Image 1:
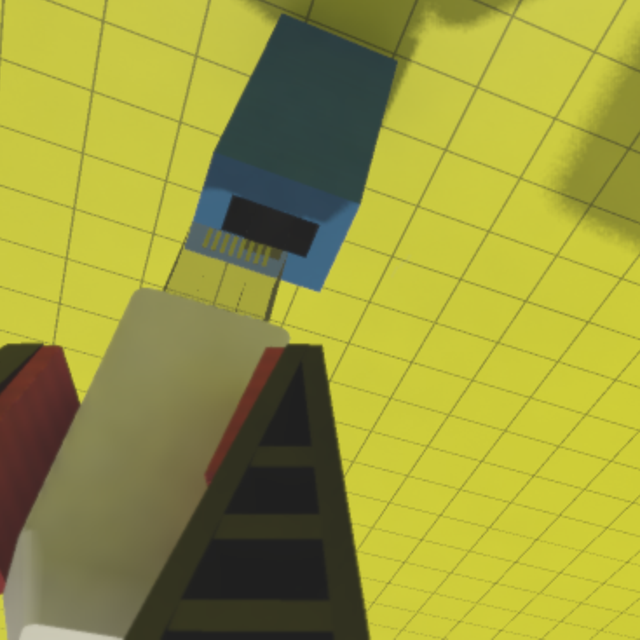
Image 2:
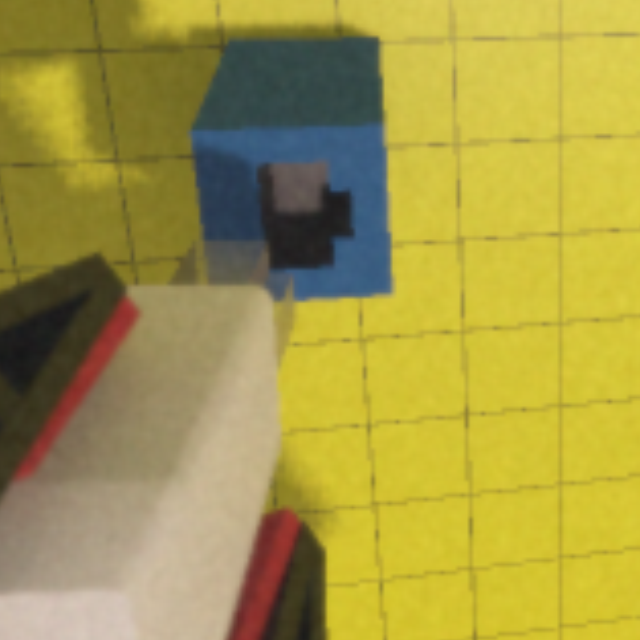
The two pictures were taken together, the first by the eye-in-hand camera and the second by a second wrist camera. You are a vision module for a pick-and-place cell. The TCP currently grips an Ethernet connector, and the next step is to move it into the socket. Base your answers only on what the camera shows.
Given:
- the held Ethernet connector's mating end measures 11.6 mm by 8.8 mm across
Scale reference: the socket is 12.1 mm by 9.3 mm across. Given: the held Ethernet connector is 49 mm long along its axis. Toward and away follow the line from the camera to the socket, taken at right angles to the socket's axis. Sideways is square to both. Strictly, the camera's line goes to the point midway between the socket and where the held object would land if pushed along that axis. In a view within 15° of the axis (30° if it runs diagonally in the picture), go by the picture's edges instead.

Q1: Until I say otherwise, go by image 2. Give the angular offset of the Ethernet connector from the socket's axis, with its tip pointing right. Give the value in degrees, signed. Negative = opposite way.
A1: 5

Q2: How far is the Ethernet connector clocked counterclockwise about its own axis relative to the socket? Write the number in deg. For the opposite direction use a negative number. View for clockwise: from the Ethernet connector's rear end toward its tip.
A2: -1

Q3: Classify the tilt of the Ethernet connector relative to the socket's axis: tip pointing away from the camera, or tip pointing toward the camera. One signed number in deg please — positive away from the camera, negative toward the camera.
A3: 1

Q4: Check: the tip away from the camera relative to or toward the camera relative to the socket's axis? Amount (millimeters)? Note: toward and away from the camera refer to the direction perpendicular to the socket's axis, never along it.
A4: 4.1 mm away

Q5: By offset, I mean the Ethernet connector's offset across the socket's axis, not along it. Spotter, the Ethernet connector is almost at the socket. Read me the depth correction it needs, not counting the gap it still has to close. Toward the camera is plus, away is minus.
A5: +4.1 mm

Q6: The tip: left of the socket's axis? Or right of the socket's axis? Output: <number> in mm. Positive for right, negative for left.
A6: -4.4
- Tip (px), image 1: [233, 254]
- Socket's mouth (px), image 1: [270, 227]
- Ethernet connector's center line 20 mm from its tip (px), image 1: [191, 377]
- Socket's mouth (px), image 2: [296, 217]
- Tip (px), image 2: [235, 295]
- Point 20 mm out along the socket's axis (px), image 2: [284, 304]
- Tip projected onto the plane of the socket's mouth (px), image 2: [246, 245]
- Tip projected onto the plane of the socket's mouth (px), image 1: [258, 193]
